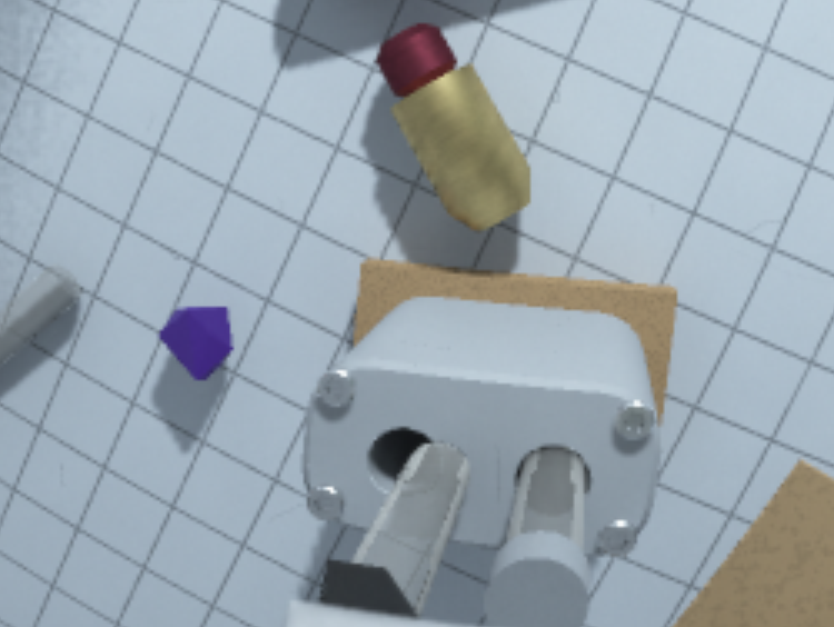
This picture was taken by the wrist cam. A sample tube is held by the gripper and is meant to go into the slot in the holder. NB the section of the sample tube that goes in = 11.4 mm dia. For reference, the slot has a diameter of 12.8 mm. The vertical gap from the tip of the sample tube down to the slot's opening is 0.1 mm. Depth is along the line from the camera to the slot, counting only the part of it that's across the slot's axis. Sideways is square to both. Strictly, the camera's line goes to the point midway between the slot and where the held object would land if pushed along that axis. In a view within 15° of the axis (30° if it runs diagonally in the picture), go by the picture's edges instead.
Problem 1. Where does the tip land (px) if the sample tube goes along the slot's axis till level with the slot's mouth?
x=438, y=470
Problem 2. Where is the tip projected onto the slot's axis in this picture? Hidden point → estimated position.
x=403, y=463
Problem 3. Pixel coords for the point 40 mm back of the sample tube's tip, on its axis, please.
x=400, y=555
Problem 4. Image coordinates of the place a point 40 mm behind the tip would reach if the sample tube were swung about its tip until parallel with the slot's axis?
x=400, y=555
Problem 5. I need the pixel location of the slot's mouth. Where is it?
x=403, y=463
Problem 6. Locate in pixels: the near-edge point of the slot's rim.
x=419, y=433
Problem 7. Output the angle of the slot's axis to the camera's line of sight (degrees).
20°
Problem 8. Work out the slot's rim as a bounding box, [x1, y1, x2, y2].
[367, 429, 440, 497]
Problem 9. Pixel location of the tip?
x=438, y=471
